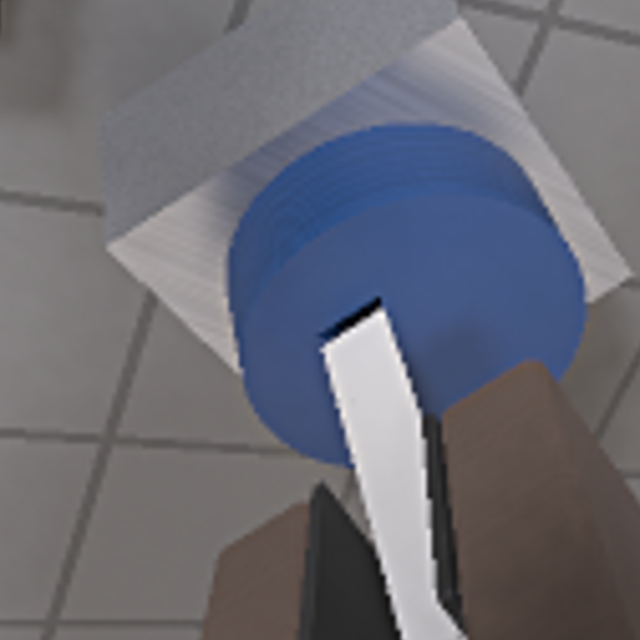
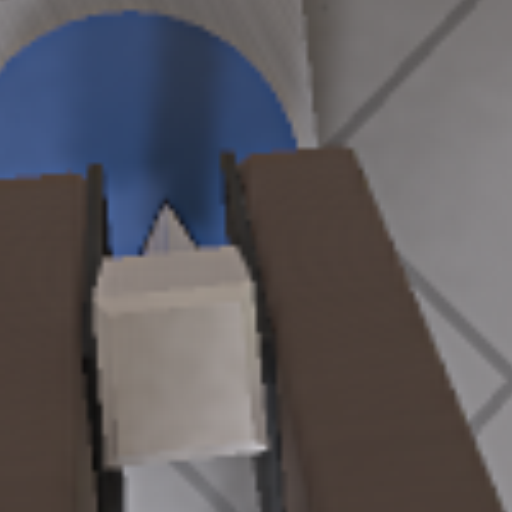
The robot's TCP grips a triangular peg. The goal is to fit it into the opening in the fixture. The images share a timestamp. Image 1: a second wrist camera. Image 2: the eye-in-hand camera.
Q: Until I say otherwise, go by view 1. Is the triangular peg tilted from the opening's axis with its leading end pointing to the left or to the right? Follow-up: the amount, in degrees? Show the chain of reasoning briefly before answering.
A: Leading end at (363, 340)
30 mm back along its center line: (428, 543)
If it were straight, that would be at (428, 544)
The difference has a component of 0.6 px to the right
At about 10.64 px/mm, that's 0.6 / 10.64 = 0.1 mm
Its tail end leans asin(0.1 / 30) = 0° that way
So: 0°

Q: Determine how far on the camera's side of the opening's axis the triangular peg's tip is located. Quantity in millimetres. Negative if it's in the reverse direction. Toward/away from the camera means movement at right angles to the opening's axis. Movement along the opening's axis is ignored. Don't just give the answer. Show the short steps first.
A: Leading end at (363, 340), opening at (360, 328)
Gap along the axis ≈ 2.2 mm
Pushed straight in, it lands at (359, 327)
Its miss has a component of 1.0 px nearer to the camera
Scale that way ≈ 6.43 px/mm
Offset = 1.0 / 6.43 = 0.2 mm
So: +0.2

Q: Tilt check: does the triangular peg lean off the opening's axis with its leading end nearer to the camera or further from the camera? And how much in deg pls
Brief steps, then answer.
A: Leading end at (363, 340)
30 mm back along its center line: (428, 543)
If it were straight, that would be at (428, 544)
The difference has a component of 0.2 px nearer to the camera
At about 6.79 px/mm, that's 0.2 / 6.79 = 0.0 mm
Its tail end leans asin(0.0 / 30) = 0° that way
So: 0°

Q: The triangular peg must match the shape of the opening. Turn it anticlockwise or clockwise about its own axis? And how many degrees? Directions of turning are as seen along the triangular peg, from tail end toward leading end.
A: 0°

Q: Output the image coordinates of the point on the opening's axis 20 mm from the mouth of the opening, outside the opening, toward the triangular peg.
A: (399, 452)

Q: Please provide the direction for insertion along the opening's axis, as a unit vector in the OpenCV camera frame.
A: [-0.27, -0.51, 0.82]

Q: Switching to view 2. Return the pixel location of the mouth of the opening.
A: (168, 240)

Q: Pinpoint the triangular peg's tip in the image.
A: (169, 244)

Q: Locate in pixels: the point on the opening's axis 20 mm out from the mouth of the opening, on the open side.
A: (171, 267)

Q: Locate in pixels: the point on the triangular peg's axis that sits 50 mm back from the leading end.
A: (177, 335)

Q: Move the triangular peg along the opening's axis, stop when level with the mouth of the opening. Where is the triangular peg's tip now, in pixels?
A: (168, 242)
